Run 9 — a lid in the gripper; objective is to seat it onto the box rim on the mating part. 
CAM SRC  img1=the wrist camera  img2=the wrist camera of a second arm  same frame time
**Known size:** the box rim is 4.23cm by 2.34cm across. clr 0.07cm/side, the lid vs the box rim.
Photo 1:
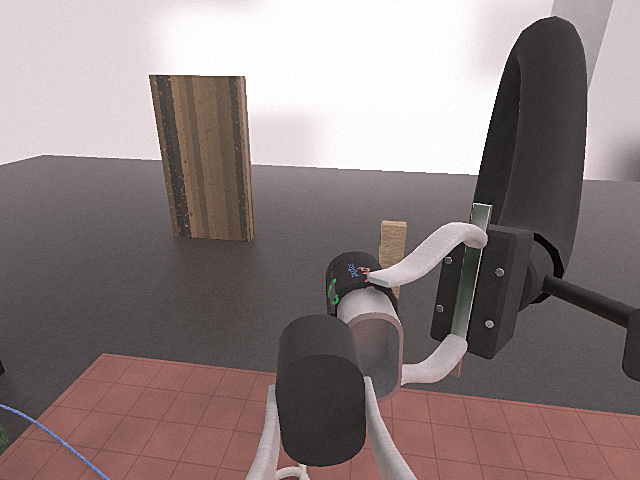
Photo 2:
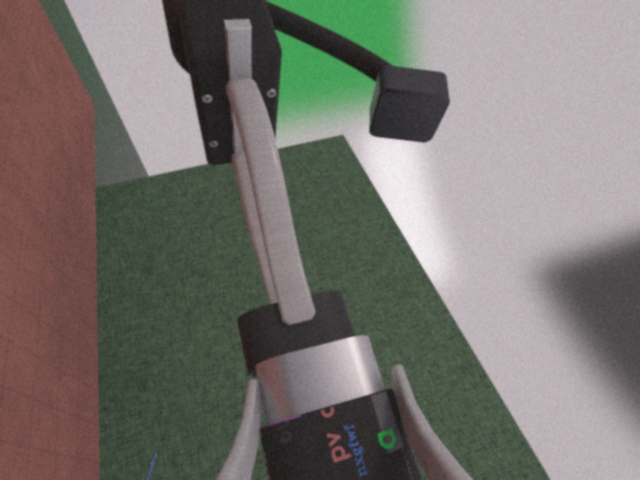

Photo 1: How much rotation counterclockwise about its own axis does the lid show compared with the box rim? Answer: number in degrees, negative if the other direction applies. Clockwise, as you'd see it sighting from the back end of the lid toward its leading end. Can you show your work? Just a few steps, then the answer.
Across its leading end, its midline runs from (281, 370) to (355, 364)
Matched to the box rim, that would run from (281, 369) to (355, 364)
So it's rolled about 1° counterclockwise
Answer: 1
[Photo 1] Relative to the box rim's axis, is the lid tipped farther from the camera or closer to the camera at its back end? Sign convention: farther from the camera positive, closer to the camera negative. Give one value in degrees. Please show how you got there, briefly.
If it were straight, the lid would be seen about 38° from end-on
It's seen about 40° from end-on
Its back end leans 40 - 38 = 2° farther from the camera, so its leading end points closer to the camera
Answer: 2
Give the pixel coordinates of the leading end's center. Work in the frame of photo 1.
(318, 367)
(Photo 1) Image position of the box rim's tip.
(372, 360)
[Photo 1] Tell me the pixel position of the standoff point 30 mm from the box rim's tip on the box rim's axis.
(388, 423)
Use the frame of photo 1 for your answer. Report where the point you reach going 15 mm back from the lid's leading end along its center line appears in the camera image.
(320, 396)
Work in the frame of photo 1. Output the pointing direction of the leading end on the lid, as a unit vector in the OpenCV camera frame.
[-0.06, -0.36, 0.93]
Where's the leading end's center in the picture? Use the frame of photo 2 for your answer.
(304, 359)
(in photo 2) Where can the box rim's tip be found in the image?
(313, 352)
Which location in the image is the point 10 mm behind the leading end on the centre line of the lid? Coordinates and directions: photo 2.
(298, 336)
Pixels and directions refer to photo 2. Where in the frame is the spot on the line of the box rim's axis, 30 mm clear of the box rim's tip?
(294, 277)
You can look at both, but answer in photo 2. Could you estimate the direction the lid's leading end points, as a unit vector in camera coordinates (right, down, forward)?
[0.28, 0.88, -0.38]
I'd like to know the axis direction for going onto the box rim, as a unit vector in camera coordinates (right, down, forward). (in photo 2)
[0.26, 0.88, -0.40]
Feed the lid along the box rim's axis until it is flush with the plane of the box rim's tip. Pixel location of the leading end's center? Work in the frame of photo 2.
(305, 361)
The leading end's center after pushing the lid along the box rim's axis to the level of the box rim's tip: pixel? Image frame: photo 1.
(318, 366)
